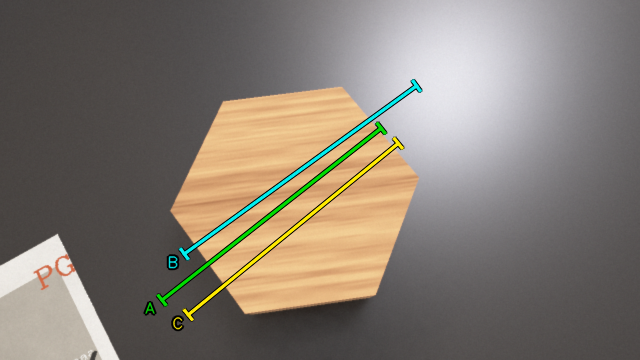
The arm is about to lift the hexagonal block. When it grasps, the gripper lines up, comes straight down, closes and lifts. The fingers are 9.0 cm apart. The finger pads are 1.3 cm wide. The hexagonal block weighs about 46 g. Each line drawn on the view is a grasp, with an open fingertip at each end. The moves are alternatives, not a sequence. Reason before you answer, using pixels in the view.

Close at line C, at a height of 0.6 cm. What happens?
Open fingertips: [188, 314] and [398, 143]
Way in: clear.
The fingers overlap it by 1.3 cm from their tips.
Width at the pads: 6.8 cm
Once gripped, the pads press on it head-on.
Weight: about 46 g
Center of mass: [296, 200], 0.6 cm horizontally from the middle of where it's gripped
The pads can hold that.
Answer: It's held firmly, and lifts cleanly.

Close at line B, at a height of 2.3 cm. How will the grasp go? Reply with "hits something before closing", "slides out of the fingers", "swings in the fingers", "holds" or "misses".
Open fingertips: [184, 253] and [416, 85]
Way in: clear.
Between the pads: nothing. They close 0.4 cm short of it.
Answer: misses
